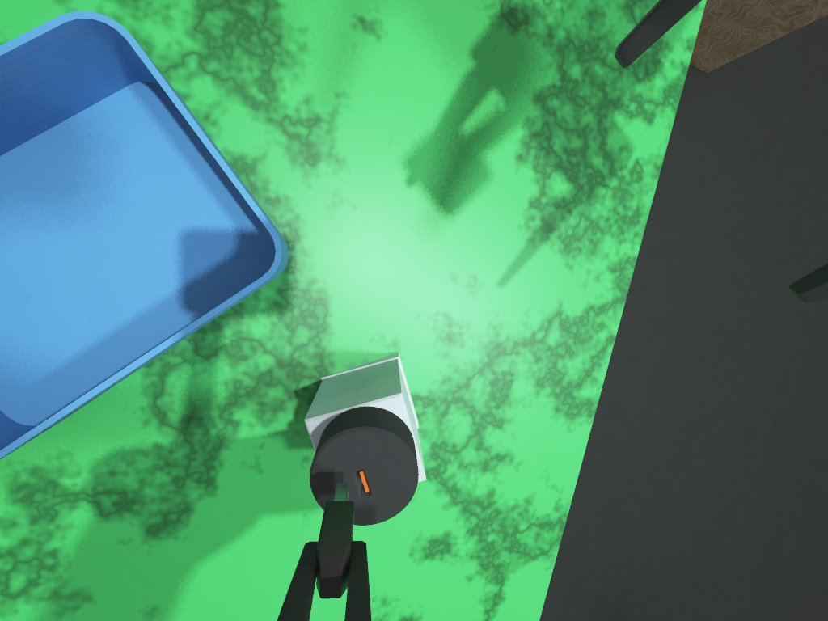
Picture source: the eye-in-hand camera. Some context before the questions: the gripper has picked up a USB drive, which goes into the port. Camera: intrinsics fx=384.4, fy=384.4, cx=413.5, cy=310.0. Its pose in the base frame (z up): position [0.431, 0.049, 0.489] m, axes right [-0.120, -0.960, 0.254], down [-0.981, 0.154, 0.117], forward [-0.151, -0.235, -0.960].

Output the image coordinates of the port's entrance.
(362, 483)
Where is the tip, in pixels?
(342, 496)
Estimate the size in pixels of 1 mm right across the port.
2.5
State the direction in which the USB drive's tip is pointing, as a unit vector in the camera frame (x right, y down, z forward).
[-0.09, -0.21, 0.97]
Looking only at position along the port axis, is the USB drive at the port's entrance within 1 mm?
no
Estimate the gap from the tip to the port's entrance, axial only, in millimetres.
9 mm
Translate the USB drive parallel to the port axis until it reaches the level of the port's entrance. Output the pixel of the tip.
(345, 482)
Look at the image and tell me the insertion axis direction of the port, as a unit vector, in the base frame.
[0.03, -0.19, -0.98]
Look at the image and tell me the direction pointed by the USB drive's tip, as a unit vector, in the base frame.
[0.07, -0.18, -0.98]
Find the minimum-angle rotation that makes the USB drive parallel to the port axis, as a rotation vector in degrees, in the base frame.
[-1, 3, -1]
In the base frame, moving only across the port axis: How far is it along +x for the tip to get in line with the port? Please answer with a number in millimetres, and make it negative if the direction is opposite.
-2
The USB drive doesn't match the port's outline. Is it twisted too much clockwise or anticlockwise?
clockwise
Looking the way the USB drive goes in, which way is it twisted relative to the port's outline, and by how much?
Clockwise, 18°
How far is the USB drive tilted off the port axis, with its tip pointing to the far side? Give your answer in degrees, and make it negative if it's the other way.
-2
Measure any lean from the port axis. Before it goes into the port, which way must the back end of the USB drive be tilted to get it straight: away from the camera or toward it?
The back end must be tilted 2° toward the camera.
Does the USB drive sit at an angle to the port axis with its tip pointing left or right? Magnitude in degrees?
left, 1 degree
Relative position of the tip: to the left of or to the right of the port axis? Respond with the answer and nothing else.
left
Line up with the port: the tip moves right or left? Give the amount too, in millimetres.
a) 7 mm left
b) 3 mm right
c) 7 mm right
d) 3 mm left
c
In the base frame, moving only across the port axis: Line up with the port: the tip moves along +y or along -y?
-y
